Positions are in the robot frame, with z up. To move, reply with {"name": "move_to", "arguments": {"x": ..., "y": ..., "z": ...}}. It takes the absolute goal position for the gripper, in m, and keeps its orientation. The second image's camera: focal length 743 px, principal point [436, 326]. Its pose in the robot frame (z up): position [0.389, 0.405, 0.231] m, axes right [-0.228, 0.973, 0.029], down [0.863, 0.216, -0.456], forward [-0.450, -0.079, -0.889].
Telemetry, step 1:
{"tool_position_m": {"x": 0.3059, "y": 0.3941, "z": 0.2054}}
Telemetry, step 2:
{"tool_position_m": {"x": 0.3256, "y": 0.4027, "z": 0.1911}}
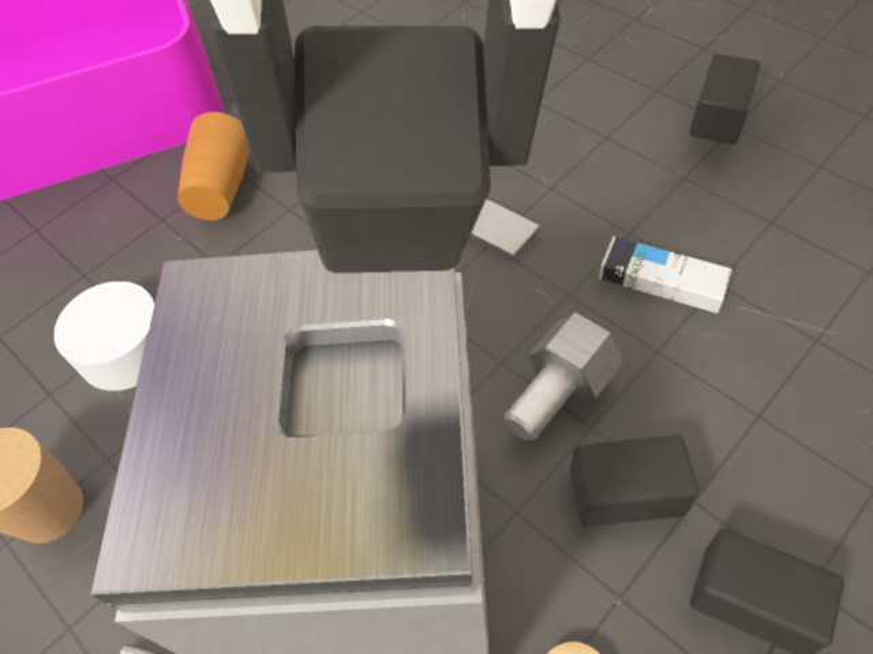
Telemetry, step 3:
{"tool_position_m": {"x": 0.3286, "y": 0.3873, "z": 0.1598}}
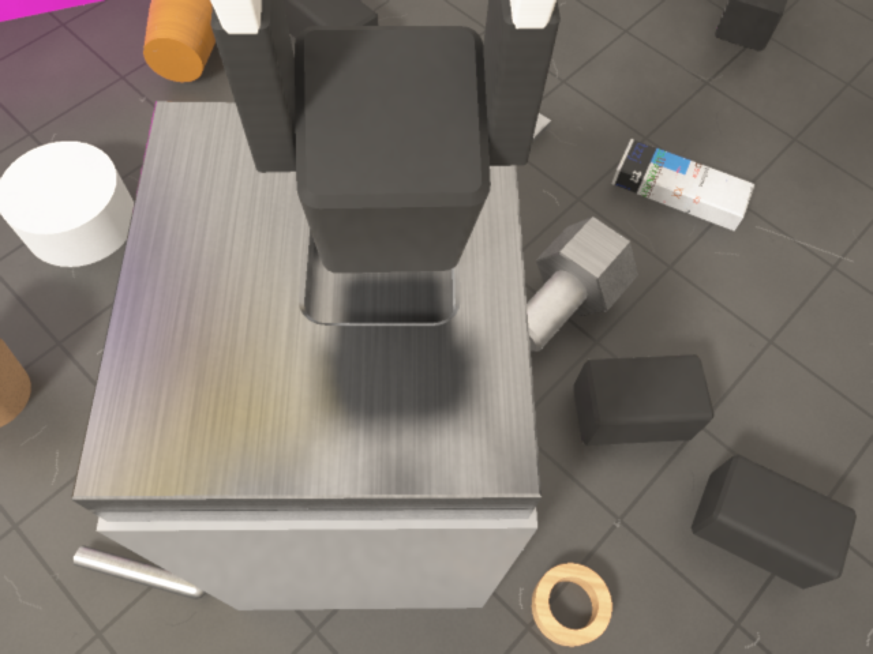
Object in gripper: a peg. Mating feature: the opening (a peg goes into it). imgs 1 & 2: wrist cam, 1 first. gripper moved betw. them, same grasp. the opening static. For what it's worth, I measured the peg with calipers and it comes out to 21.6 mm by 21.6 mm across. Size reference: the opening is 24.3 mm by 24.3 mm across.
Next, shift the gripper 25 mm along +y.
{"name": "move_to", "arguments": {"x": 0.3286, "y": 0.4123, "z": 0.1598}}
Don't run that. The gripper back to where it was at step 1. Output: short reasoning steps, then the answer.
Now at {"x": 0.3286, "y": 0.3873, "z": 0.1598}
Move by {"x": -0.0227, "y": 0.0068, "z": 0.0456}
x: 0.3286 - 0.0227 = 0.3059
y: 0.3873 + 0.0068 = 0.3941
z: 0.1598 + 0.0456 = 0.2054
Final answer: {"name": "move_to", "arguments": {"x": 0.3059, "y": 0.3941, "z": 0.2054}}
